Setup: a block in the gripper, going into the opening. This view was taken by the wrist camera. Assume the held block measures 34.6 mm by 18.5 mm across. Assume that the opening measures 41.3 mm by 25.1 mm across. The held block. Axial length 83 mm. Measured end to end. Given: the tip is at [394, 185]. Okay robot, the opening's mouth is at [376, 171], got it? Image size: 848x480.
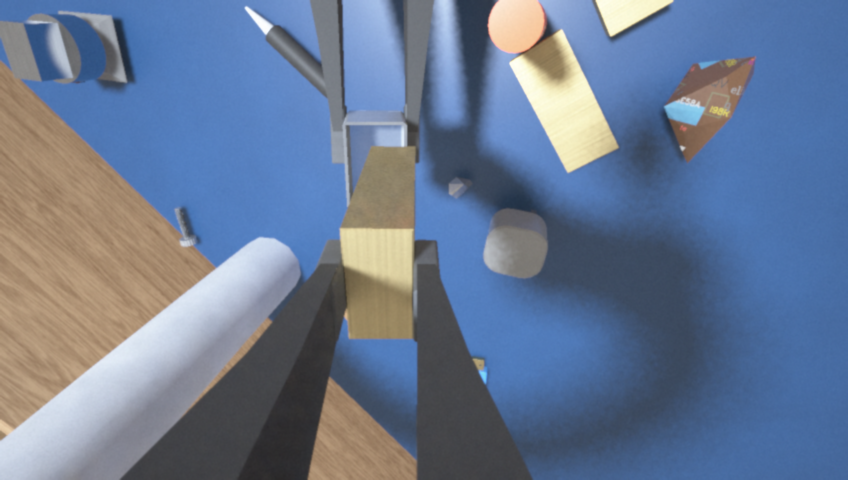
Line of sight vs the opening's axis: 17°
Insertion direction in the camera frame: [-0.09, -0.45, 0.89]
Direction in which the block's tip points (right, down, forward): [-0.01, -0.45, 0.90]
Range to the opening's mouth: 20.0 cm
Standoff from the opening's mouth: 9.9 mm
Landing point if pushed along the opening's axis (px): [393, 178]

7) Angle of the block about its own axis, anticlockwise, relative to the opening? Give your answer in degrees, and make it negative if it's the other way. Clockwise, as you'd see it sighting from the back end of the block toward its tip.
1

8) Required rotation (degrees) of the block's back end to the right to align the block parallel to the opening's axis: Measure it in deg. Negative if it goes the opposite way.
5

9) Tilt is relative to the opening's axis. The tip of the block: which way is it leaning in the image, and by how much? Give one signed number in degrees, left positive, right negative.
-5°

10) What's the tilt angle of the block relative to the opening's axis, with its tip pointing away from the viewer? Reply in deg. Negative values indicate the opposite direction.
0

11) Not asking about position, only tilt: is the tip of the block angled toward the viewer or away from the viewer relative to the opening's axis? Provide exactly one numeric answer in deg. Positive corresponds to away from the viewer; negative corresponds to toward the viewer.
0

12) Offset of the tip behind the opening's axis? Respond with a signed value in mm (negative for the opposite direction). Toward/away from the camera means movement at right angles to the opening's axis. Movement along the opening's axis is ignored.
3.5

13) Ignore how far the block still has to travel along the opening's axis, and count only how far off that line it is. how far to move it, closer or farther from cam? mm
closer, 3.5 mm

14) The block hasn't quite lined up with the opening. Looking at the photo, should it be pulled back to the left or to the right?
It should be pulled back to the left.

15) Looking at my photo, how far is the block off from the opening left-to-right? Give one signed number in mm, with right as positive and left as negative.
+7.8 mm
